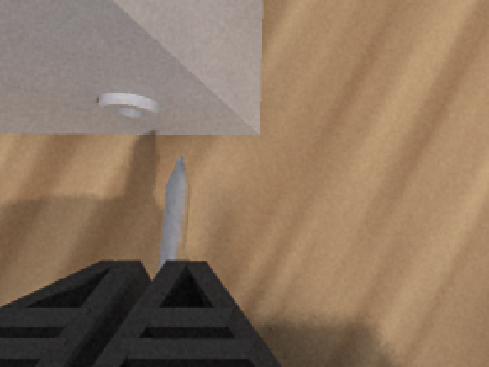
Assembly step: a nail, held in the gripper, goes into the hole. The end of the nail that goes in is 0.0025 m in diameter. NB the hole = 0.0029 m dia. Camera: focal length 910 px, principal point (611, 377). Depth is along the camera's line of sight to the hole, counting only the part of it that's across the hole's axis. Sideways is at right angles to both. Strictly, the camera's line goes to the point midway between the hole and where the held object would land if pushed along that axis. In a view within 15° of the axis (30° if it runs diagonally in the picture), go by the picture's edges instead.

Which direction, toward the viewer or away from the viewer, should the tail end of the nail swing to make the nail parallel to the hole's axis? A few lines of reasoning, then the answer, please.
Tip at (181, 156)
10 mm back along its center line: (173, 241)
If it were straight, that would be at (179, 246)
The difference has a component of 2.8 px toward the viewer
At about 1.71 px/mm, that's 2.8 / 1.71 = 1.6 mm
Its tail end leans asin(1.6 / 10) = 9° that way, so its tip points away from the viewer
Final answer: Away
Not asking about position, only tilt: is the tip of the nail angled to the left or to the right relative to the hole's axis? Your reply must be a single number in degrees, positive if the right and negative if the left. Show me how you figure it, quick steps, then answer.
Tip at (181, 156)
10 mm back along its center line: (173, 241)
If it were straight, that would be at (179, 246)
The difference has a component of 6.7 px to the left
At about 10.24 px/mm, that's 6.7 / 10.24 = 0.7 mm
Its tail end leans asin(0.7 / 10) = 4° that way, so its tip points to the right
Final answer: 4
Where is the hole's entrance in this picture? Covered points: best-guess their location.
(129, 112)
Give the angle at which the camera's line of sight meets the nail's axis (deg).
65
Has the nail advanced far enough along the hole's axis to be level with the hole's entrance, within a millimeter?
No
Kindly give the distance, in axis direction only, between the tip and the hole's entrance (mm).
4.8
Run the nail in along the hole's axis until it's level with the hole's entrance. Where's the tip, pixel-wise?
(182, 113)
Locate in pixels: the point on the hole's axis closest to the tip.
(128, 155)
